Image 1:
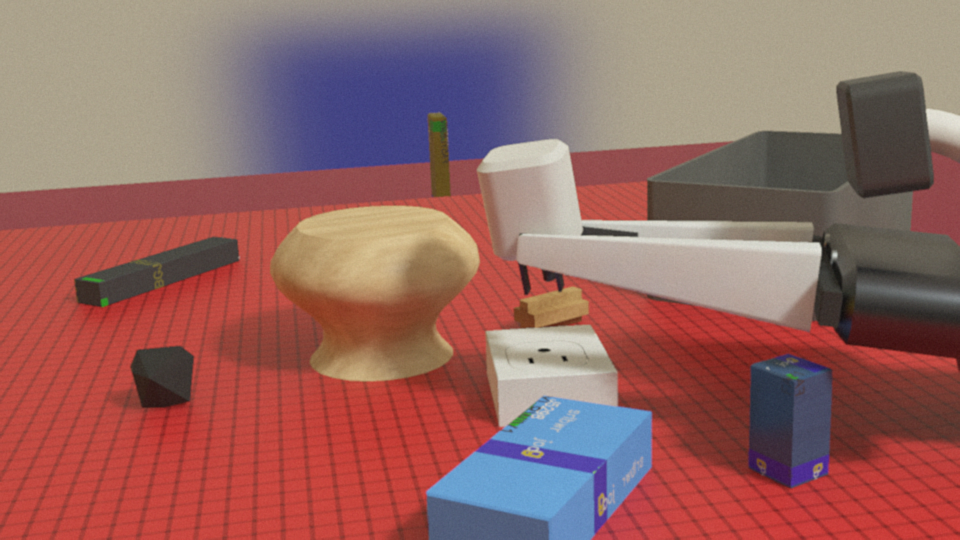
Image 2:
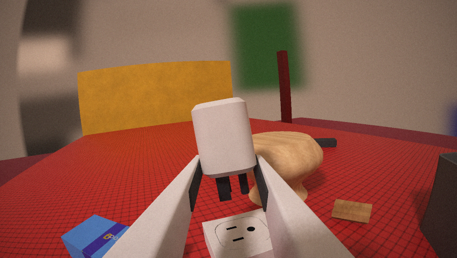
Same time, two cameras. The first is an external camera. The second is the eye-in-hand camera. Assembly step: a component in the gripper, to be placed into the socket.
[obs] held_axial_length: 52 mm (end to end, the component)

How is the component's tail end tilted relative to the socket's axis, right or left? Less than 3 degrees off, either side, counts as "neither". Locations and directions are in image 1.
Left
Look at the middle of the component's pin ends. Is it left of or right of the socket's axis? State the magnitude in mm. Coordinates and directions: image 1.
Right, 1.1 mm
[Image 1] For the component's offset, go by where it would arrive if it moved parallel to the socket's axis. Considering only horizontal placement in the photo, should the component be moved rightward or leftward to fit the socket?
It should be moved leftward.
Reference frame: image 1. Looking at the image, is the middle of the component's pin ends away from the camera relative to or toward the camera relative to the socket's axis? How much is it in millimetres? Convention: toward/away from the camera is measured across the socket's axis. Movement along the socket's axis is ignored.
Toward, 3.1 mm
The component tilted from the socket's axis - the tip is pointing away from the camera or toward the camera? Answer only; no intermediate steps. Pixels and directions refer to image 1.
Away
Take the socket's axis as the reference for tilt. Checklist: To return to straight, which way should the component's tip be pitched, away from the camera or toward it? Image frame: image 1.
The tip should be pitched 4° toward the camera.
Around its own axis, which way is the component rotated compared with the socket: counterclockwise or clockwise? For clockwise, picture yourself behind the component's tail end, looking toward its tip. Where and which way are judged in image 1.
Clockwise
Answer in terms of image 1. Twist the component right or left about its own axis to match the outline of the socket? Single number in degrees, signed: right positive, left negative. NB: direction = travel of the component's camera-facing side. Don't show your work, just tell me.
18
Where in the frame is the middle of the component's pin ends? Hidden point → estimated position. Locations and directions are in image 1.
[547, 285]
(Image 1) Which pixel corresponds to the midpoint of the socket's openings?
[546, 355]
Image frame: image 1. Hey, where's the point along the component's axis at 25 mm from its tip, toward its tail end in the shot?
[535, 222]
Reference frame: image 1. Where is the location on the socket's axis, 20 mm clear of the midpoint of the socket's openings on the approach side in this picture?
[544, 304]
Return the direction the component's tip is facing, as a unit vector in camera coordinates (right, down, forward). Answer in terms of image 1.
[0.19, 0.93, 0.31]
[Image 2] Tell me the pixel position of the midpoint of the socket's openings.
[242, 231]
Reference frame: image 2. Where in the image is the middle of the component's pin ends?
[235, 195]
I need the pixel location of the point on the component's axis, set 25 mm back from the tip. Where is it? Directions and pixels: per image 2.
[227, 152]
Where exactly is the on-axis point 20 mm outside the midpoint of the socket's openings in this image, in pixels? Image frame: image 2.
[240, 205]
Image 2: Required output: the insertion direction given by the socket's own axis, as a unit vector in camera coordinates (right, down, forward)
[0.08, 0.98, 0.16]
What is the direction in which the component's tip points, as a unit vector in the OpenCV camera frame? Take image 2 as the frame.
[0.18, 0.98, 0.02]
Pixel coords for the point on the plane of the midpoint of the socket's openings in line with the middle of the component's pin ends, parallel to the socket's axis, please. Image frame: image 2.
[238, 233]
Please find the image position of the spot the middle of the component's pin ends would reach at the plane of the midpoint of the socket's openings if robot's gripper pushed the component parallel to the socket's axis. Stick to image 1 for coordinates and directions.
[549, 357]
